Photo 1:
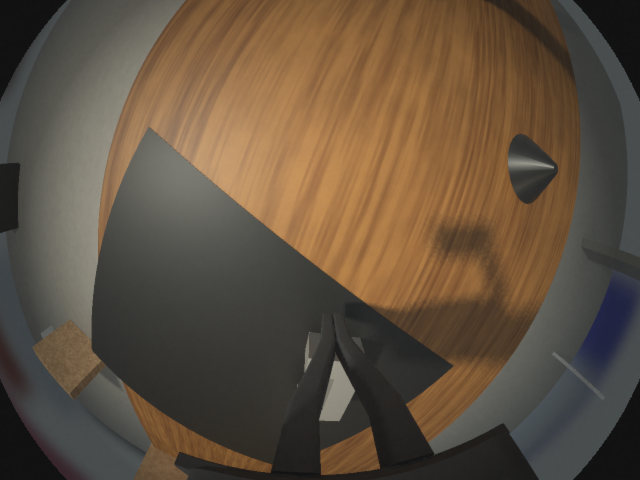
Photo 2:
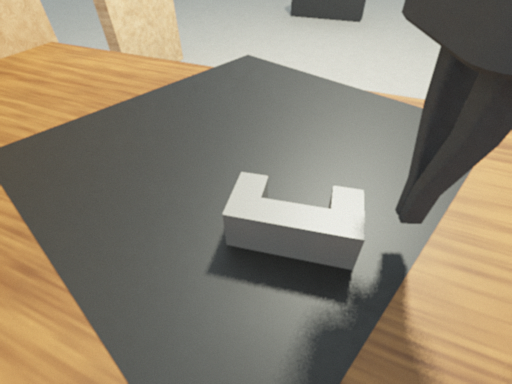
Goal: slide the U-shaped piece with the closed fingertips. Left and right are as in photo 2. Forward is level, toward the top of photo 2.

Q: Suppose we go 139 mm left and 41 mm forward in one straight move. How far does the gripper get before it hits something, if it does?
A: About 21 mm
